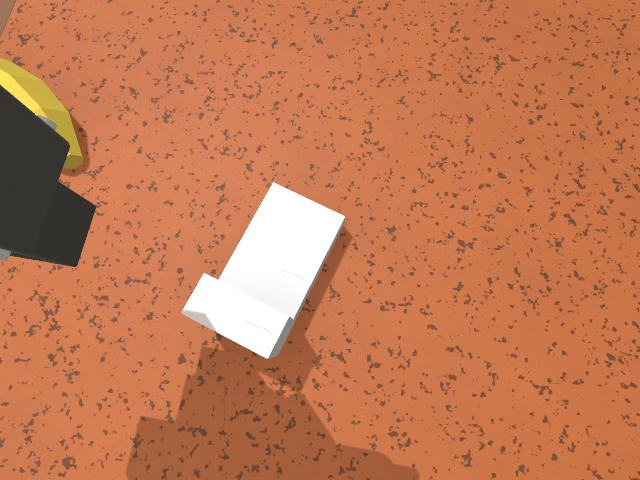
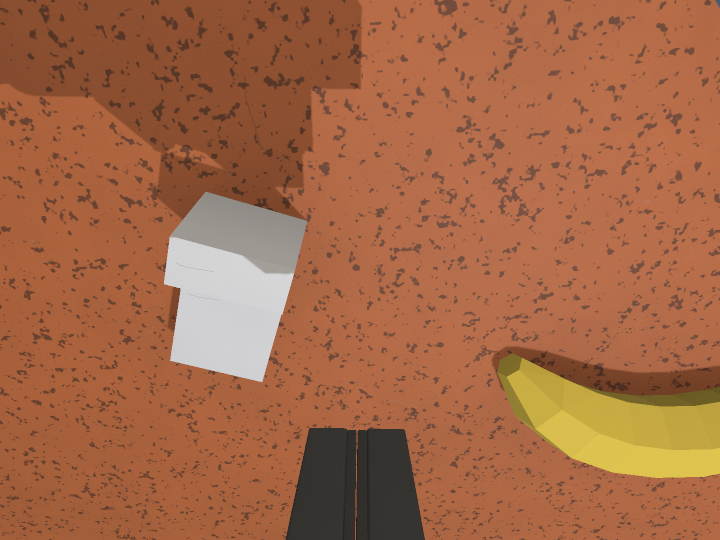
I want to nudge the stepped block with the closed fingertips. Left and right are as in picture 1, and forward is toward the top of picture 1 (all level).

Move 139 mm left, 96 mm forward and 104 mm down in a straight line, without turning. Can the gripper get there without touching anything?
No.
